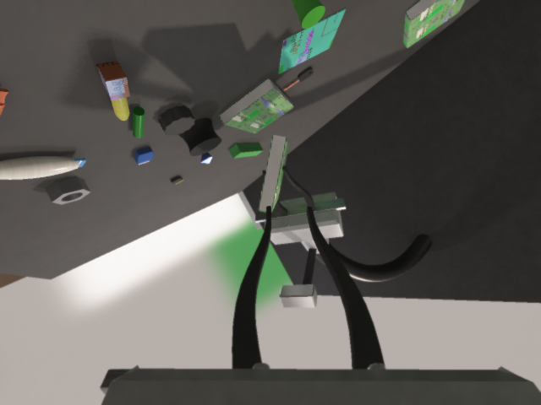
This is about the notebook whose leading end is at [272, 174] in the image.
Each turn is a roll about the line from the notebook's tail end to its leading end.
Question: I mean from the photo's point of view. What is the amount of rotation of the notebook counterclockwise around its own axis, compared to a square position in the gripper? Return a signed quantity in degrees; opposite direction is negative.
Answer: -24
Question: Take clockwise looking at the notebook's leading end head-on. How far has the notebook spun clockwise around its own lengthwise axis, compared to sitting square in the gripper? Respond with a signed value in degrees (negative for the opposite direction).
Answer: 24
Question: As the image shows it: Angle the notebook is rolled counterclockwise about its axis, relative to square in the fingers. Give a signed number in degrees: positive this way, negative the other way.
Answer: -24
